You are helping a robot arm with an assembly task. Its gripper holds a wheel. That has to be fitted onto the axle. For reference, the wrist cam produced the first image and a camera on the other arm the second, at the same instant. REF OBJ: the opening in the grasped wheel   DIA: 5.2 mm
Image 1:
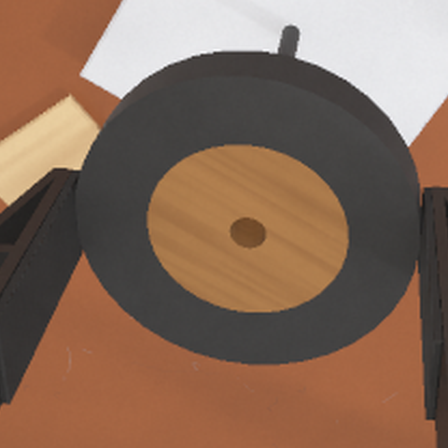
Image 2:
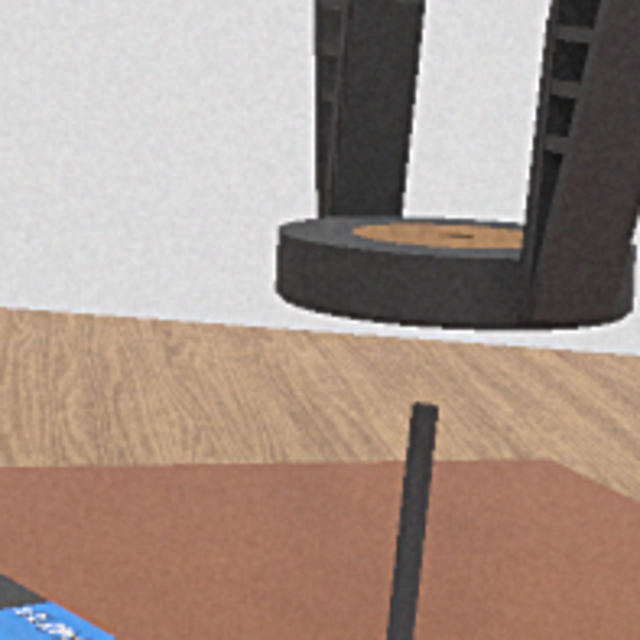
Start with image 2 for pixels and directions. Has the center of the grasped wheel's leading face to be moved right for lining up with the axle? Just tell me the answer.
No
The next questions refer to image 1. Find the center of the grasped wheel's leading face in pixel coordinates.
(258, 199)
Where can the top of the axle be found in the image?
(260, 165)
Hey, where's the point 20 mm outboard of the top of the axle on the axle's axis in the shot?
(246, 229)
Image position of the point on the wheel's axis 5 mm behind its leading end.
(252, 217)
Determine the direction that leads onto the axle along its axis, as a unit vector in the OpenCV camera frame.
[-0.02, -0.49, 0.87]
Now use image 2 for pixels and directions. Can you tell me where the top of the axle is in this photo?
(425, 405)
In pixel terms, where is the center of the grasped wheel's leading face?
(453, 302)
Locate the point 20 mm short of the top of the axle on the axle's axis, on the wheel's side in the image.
(441, 259)
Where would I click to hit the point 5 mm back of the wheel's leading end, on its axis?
(454, 266)
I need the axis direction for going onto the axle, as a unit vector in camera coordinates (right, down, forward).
[-0.11, 0.99, 0.03]
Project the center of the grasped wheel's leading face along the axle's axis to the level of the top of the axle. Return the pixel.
(441, 407)
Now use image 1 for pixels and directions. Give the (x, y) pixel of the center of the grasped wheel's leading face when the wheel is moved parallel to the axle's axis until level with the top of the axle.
(267, 155)
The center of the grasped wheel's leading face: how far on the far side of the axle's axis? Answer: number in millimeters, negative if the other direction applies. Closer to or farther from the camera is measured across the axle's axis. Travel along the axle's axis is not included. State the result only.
-2.1
